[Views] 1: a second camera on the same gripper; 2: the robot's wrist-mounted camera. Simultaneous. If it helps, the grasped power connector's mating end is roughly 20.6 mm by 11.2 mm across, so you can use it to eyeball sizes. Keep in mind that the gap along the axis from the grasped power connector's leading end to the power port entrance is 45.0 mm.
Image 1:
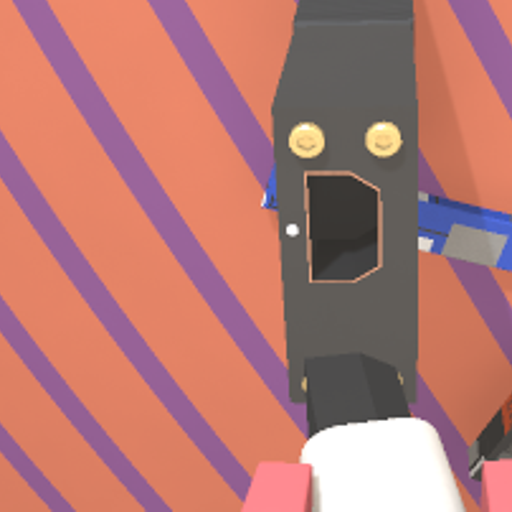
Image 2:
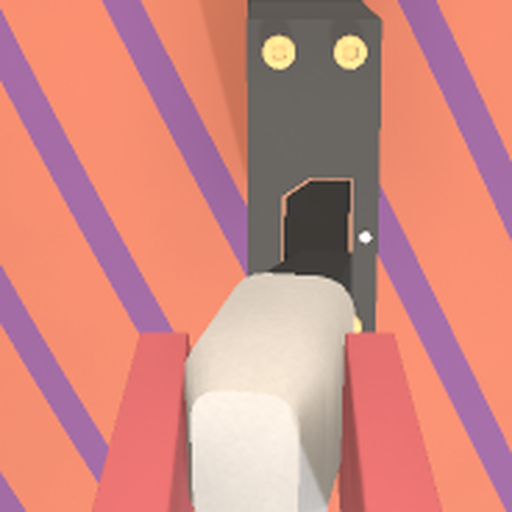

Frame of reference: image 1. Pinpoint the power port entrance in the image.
(344, 229)
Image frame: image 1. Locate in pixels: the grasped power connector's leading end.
(351, 413)
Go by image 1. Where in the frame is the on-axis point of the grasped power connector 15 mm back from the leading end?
(371, 493)
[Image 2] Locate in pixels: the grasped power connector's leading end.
(310, 321)
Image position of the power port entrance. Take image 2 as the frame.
(316, 237)
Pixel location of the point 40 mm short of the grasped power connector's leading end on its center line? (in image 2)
(248, 457)
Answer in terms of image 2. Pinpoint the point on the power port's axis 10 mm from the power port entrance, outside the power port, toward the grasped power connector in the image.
(319, 254)
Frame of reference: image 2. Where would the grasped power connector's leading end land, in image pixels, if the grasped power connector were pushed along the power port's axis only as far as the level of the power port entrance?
(300, 227)
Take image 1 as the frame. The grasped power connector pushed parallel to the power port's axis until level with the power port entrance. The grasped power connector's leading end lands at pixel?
(362, 238)
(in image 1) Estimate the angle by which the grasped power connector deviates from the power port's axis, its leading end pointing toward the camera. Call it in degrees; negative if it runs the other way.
-0.5
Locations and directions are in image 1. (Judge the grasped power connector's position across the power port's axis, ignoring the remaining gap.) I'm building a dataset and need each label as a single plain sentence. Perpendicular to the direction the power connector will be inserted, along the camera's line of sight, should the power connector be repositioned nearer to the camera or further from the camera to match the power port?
It should be repositioned nearer to the camera.
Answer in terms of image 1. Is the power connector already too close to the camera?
No
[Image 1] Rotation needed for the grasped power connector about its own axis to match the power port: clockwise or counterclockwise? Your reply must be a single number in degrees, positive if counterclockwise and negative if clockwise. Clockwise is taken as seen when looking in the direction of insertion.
0.0
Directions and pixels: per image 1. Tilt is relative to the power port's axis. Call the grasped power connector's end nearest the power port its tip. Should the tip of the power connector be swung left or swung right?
It should be swung right.
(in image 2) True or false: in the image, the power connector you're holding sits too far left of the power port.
True
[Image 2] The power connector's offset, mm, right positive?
-2.7 mm
